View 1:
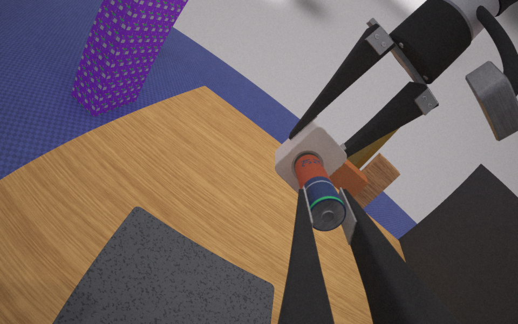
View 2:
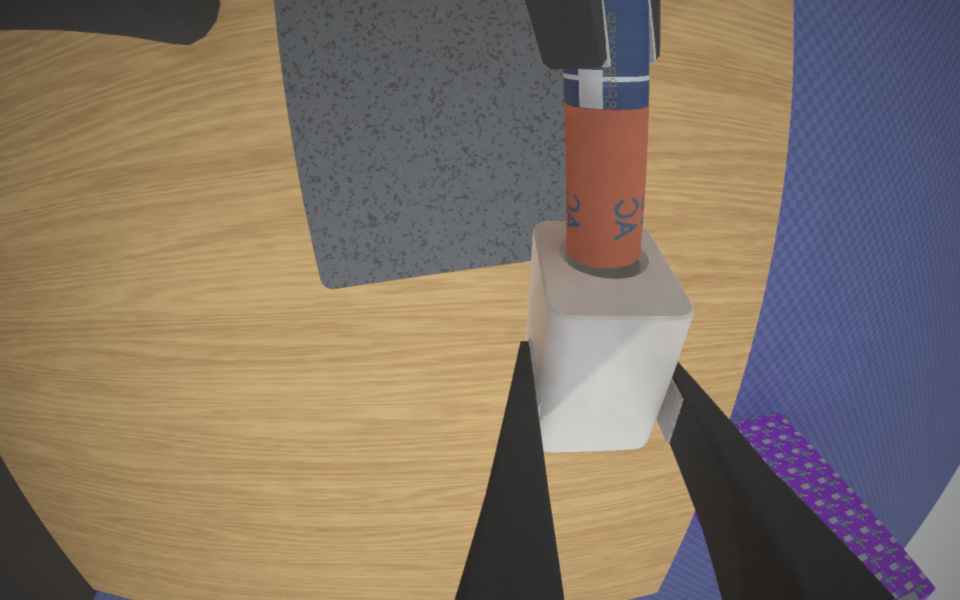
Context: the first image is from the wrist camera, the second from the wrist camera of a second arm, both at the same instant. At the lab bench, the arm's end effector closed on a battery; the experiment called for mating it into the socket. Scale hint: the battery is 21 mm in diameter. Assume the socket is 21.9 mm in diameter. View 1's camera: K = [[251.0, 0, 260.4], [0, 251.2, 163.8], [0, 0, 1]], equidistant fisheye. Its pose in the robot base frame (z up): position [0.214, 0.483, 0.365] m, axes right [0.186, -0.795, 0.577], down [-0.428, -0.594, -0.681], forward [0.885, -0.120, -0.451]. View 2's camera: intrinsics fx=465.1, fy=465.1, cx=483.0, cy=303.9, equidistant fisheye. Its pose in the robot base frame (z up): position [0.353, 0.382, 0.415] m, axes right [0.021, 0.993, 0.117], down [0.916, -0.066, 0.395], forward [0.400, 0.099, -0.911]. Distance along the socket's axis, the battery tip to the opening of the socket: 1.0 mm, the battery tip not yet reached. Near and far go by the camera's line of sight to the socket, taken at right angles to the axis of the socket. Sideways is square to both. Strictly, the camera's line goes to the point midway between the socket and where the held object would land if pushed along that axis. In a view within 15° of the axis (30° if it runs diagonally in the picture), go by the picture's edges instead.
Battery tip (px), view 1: (308, 167)
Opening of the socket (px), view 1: (307, 166)
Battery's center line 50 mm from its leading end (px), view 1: (320, 197)
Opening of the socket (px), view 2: (604, 254)
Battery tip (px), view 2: (603, 251)
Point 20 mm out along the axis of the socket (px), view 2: (613, 187)
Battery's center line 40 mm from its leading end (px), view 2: (606, 108)
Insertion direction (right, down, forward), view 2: [0.00, 0.81, 0.58]
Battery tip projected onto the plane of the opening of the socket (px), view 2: (602, 254)
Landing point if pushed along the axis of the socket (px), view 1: (308, 166)
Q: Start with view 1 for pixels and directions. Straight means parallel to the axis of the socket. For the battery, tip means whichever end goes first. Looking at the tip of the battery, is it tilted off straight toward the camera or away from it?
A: Toward
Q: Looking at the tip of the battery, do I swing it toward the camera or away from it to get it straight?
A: Away
